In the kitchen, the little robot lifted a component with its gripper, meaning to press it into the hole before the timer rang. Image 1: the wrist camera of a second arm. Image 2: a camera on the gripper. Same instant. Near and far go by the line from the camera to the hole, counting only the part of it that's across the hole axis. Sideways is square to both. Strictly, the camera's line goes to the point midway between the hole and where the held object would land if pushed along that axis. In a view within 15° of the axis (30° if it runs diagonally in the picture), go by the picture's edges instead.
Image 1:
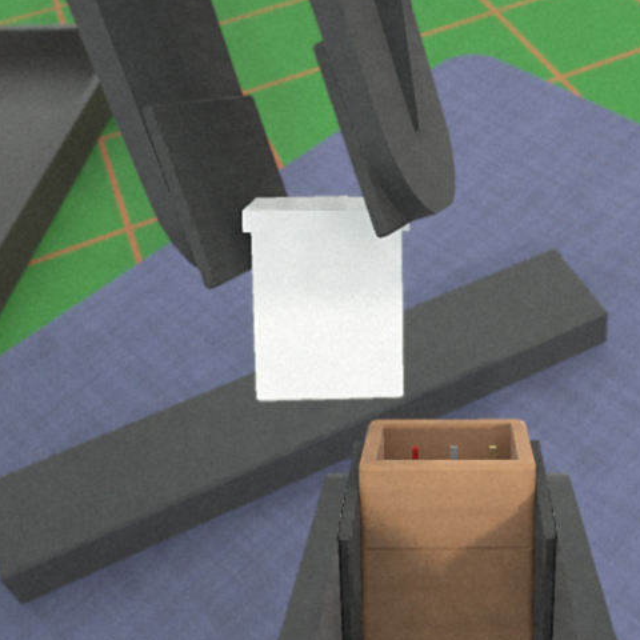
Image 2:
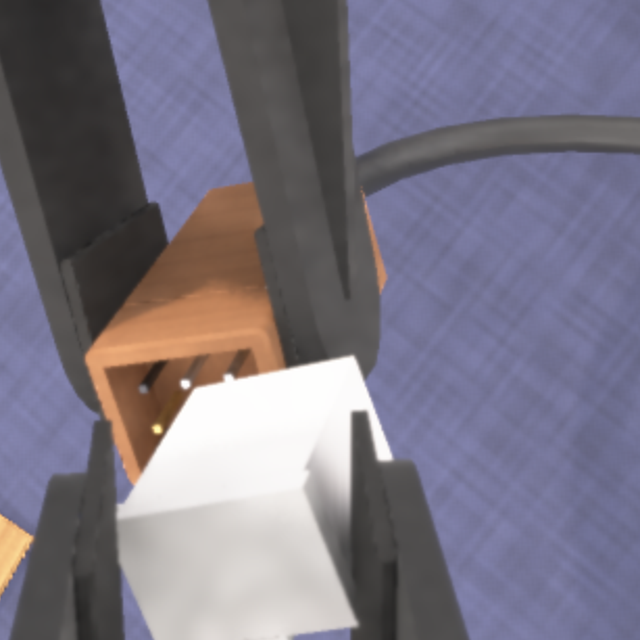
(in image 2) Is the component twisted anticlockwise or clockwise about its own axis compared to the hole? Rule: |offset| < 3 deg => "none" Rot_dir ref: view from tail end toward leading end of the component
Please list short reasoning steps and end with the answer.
Across its leading end, its midline runs from (219, 443) to (377, 413)
Matched to the hole, that would run from (217, 437) to (379, 419)
So it's rolled about 5° anticlockwise
Answer: anticlockwise
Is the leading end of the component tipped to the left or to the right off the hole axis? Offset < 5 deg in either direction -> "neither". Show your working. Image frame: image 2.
Leading end at (296, 428)
10 mm back along its center line: (262, 500)
If it were straight, that would be at (263, 502)
The difference has a component of 1.4 px to the left
At about 13.31 px/mm, that's 1.4 / 13.31 = 0.1 mm
Its tail end leans asin(0.1 / 10) = 1° that way, so its leading end points to the right
Answer: neither
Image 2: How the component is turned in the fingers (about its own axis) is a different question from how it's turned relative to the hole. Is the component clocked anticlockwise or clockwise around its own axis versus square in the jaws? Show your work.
Across its leading end, its midline runs from (219, 443) to (377, 413)
Square in the fingers, that would run from (213, 417) to (382, 440)
So it's rolled about 20° anticlockwise
Answer: anticlockwise
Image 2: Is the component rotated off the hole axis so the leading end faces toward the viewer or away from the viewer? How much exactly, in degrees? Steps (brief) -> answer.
If it were straight, the component would be seen about 36° from end-on
It's seen about 36° from end-on
Its tail end leans 36 - 36 = 0°
Answer: 0 deg
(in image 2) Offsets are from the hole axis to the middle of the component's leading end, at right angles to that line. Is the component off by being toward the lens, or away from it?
Toward the lens, 8.6 mm.
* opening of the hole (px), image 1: (447, 440)
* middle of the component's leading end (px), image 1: (332, 383)
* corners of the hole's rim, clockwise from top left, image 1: (383, 423), (511, 423), (518, 459), (376, 460)
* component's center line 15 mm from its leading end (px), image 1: (329, 240)
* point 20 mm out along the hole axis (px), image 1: (447, 255)
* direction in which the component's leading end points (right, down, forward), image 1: [0.00, 0.99, 0.16]
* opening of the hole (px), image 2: (194, 412)
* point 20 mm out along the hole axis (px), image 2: (112, 554)
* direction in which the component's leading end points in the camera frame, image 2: [0.24, -0.35, 0.90]
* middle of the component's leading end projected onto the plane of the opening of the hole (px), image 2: (316, 385)
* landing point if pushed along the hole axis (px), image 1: (333, 445)
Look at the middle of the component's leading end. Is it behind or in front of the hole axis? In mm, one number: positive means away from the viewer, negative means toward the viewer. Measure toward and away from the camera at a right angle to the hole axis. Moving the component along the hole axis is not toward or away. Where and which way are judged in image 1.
-0.5
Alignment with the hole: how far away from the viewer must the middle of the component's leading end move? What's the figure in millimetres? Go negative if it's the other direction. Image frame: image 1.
0.5
